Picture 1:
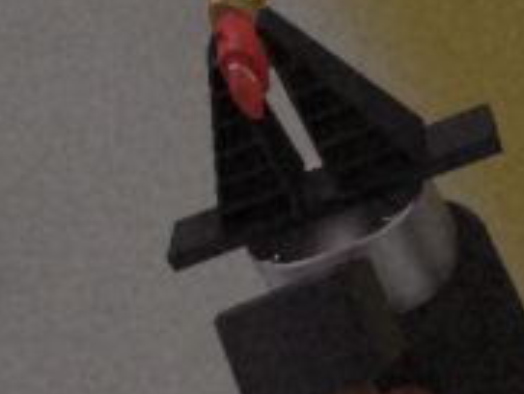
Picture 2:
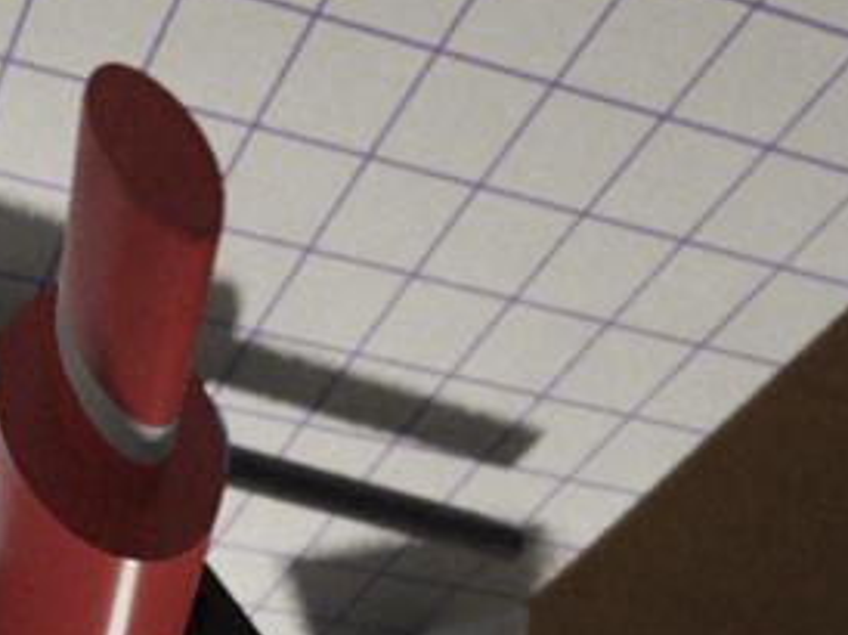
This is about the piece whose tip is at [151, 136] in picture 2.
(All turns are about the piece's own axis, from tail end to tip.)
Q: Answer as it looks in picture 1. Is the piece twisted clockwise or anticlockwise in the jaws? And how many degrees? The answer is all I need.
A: 12° anticlockwise
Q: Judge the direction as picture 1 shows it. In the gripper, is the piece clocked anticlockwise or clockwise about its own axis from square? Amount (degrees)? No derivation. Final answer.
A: 12° anticlockwise
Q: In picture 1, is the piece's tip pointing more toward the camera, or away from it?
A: toward
